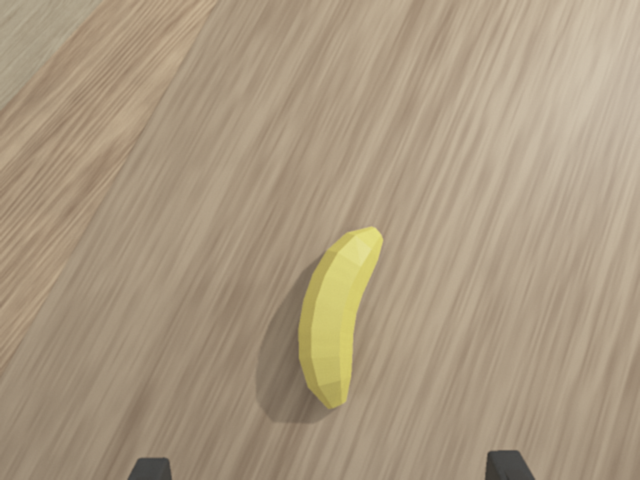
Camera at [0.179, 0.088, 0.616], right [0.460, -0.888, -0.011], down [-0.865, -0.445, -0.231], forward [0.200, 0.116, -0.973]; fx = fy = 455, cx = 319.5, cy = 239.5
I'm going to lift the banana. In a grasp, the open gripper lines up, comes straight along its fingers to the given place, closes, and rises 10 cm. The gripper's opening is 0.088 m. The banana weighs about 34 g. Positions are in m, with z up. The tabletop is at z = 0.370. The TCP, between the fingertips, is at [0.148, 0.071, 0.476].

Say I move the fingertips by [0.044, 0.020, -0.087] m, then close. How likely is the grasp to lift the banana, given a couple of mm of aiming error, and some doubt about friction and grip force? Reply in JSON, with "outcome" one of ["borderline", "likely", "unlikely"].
{"outcome": "borderline"}
